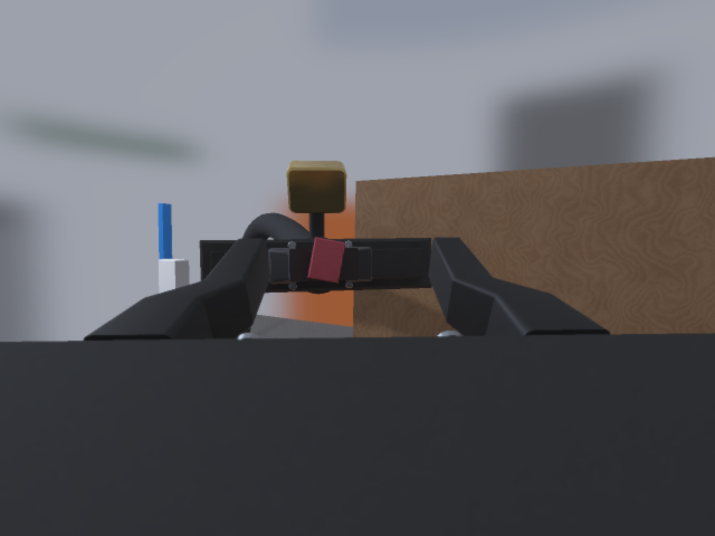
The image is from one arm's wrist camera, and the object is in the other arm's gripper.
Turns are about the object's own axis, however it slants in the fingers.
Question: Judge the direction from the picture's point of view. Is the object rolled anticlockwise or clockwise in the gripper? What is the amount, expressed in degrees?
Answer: clockwise, 11.7 degrees
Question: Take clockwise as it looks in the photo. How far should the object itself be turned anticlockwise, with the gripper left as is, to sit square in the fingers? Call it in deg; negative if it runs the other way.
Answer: 11.7
